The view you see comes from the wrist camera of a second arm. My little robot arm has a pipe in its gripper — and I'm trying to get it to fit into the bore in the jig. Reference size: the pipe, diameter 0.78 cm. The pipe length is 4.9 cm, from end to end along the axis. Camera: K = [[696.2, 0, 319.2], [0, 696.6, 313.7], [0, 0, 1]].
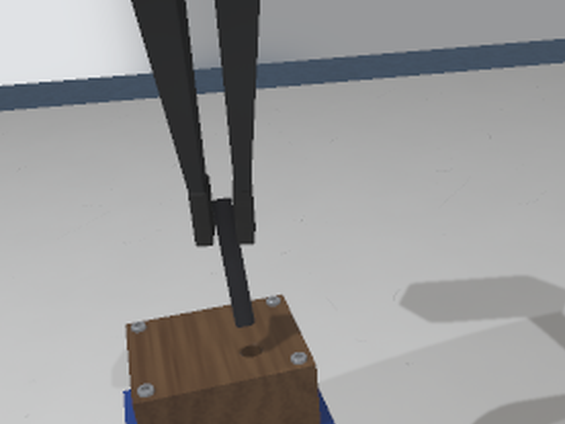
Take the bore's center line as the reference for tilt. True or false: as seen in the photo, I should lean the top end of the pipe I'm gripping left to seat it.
False
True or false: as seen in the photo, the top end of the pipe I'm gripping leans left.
True
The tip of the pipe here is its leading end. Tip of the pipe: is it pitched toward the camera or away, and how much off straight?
Toward, 17°
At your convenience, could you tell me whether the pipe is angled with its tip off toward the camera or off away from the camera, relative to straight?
Toward
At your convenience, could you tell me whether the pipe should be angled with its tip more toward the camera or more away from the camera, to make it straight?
Away
